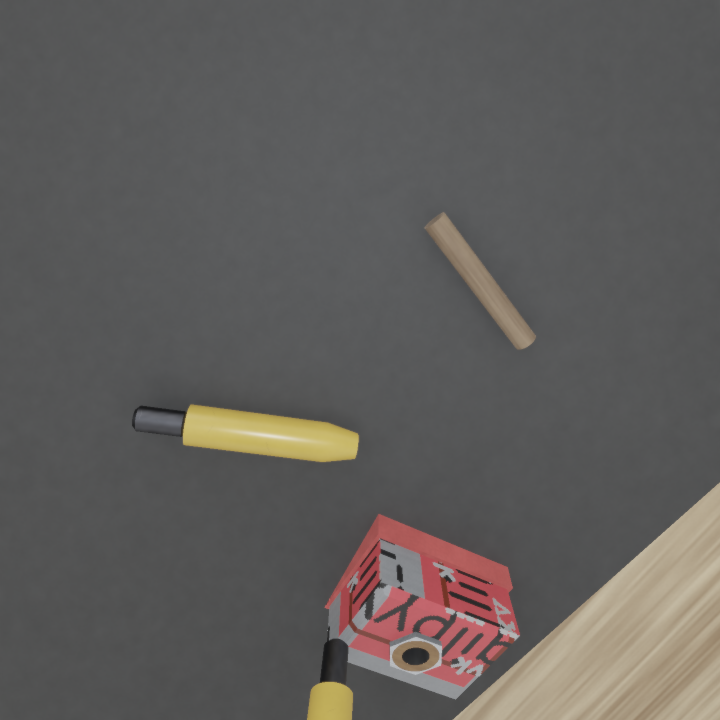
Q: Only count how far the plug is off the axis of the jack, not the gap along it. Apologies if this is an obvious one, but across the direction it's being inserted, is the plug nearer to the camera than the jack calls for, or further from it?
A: nearer
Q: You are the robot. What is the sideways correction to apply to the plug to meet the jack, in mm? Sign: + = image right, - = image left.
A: +17.7 mm
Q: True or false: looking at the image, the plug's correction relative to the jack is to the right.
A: True
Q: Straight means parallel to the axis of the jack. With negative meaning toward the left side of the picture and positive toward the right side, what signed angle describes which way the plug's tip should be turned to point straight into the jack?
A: -2.4°
